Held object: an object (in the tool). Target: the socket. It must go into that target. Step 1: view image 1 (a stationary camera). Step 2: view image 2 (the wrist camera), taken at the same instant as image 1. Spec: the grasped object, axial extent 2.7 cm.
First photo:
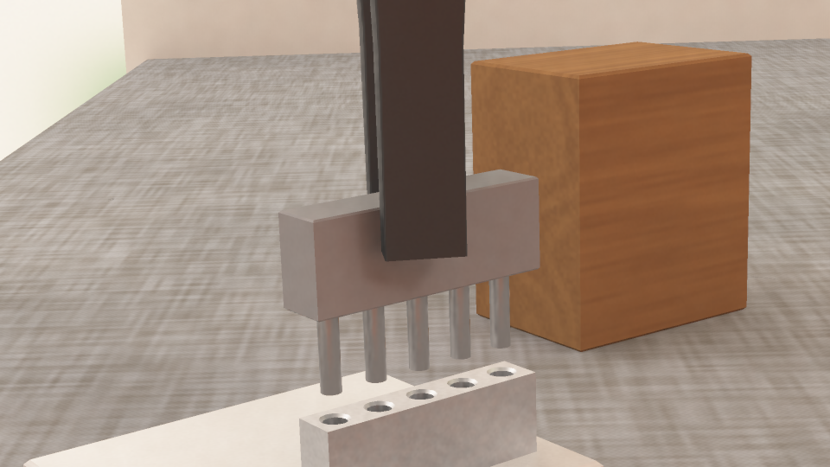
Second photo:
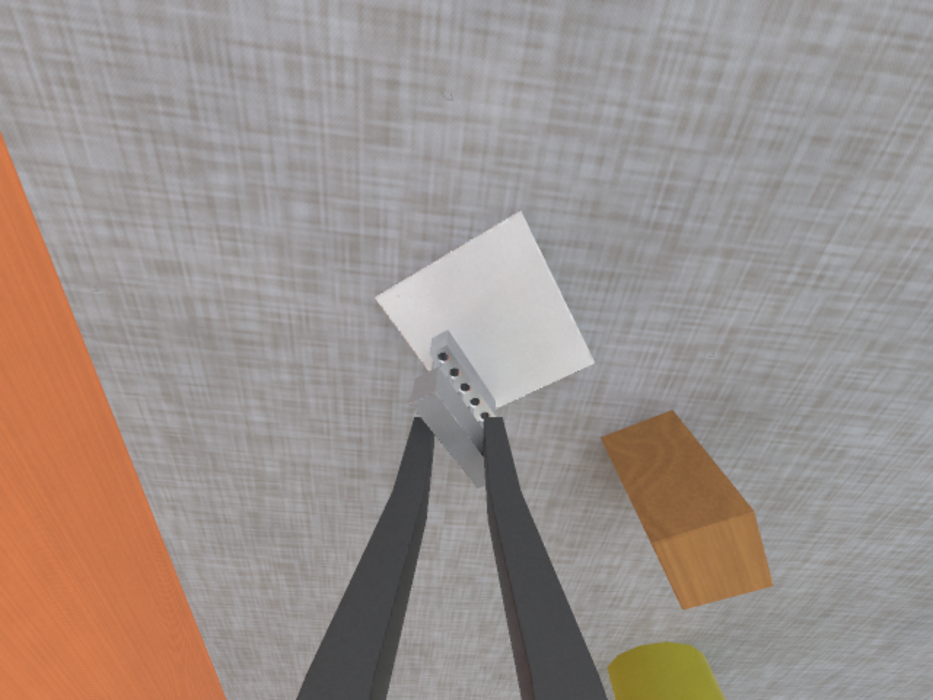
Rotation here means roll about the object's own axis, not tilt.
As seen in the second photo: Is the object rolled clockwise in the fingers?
No
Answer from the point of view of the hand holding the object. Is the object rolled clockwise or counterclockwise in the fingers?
Counterclockwise
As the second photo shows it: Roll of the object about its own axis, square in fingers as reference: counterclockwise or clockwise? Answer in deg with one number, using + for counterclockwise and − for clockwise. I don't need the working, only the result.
+30
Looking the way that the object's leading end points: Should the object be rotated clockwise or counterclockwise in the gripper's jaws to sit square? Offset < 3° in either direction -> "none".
Clockwise
